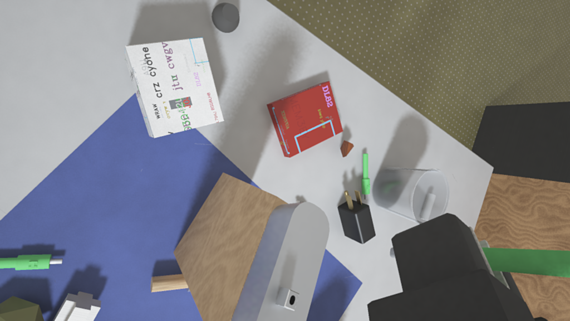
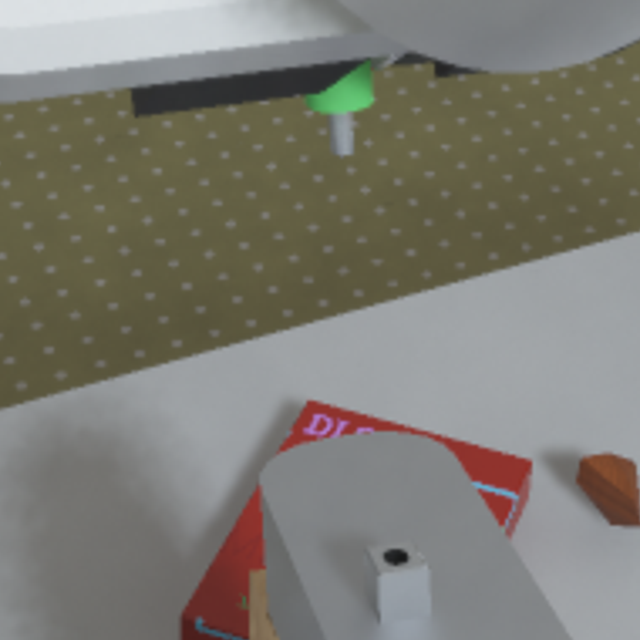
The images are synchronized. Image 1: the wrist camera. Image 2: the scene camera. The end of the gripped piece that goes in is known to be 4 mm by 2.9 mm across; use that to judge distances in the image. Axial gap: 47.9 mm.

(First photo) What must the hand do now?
Twist the gripped piece 5° clockwise, as seen from its tail end. Shift the gripped piece 26.0 mm down in the image and 6.8 mm toward the camera. Then guide it straight in.

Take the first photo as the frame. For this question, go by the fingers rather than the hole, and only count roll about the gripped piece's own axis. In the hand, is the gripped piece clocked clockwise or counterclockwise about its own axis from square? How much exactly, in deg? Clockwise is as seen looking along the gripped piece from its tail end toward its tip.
Can't tell exactly from this view: probably between 6° clockwise and 22° counterclockwise. I'd look again from closer, or from another side.

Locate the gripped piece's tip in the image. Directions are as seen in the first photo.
[392, 252]

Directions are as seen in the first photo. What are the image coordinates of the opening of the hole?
[292, 300]

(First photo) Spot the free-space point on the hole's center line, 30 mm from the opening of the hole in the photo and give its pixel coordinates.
[339, 314]

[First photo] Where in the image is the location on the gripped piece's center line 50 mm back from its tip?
[556, 263]

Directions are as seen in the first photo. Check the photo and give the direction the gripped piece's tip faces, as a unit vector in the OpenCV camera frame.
[-0.60, 0.18, 0.78]

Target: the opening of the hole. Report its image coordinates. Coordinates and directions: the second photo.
[396, 557]

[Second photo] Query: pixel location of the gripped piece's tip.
[342, 151]

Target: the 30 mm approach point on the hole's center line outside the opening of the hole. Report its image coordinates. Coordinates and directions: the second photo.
[387, 347]

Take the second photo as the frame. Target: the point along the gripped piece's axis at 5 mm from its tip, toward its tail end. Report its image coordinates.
[340, 116]

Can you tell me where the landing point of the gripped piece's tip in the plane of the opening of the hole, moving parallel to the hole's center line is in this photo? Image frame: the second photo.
[357, 467]

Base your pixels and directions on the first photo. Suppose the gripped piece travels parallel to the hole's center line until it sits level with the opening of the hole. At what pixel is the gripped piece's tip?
[309, 246]
